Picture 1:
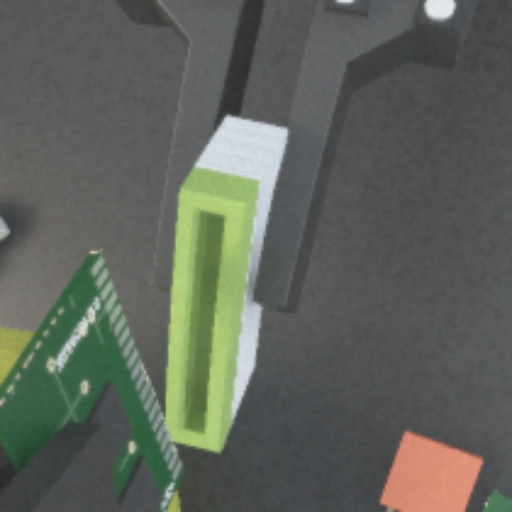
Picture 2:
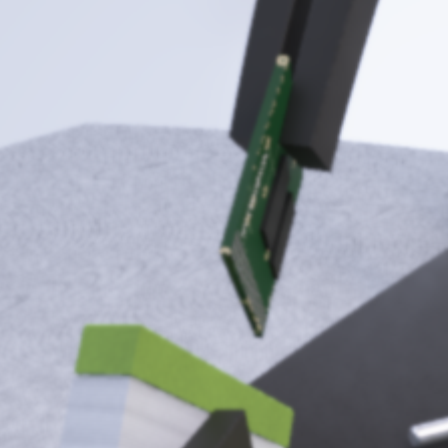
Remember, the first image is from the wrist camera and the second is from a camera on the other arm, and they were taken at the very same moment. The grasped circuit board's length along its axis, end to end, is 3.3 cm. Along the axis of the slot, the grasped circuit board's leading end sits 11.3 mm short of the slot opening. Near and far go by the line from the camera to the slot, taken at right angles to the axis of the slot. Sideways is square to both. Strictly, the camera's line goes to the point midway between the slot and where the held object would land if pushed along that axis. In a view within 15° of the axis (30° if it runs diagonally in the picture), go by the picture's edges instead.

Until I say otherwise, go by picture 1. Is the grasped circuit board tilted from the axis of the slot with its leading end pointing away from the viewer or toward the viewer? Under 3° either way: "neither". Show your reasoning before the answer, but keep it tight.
If it were straight, the grasped circuit board would be seen about 45° from end-on
It's seen about 47° from end-on
Its back end leans 47 - 45 = 2° away from the viewer, so its leading end points toward the viewer
Final answer: neither
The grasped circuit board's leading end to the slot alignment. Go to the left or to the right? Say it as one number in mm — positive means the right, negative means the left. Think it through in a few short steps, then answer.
Leading end at (140, 367), slot at (200, 333)
Gap along the axis ≈ 11.3 mm
Pushed straight in, it lands at (164, 320)
Its miss has a component of 38.0 px to the left
Scale that way ≈ 6.44 px/mm
Offset = 38.0 / 6.44 = 5.9 mm
Final answer: +5.9
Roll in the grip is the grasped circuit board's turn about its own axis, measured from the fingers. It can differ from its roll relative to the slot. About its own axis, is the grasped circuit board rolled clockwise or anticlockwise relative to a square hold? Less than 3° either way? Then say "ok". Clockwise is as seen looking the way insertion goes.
anticlockwise
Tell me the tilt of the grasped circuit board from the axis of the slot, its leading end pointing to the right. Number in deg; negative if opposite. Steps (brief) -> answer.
Leading end at (140, 367)
10 mm back along its center line: (115, 413)
If it were straight, that would be at (117, 413)
The difference has a component of 2.3 px to the left
At about 7.04 px/mm, that's 2.3 / 7.04 = 0.3 mm
Its back end leans asin(0.3 / 10) = 2° that way, so its leading end points to the right
Final answer: +2
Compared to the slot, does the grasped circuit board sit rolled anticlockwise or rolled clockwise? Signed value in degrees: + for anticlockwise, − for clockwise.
+20
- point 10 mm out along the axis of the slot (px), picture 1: (180, 375)
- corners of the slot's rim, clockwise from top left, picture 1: (198, 213), (224, 218), (203, 437), (181, 431)
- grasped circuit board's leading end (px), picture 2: (243, 301)
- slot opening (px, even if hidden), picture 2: (201, 371)
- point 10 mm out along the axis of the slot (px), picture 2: (212, 311)
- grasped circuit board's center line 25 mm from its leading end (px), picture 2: (281, 160)
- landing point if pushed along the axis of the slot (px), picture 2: (230, 371)
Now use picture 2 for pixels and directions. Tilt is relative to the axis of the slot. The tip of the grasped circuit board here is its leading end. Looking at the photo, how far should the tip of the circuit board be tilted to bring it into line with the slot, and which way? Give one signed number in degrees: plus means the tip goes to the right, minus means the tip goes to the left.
3°
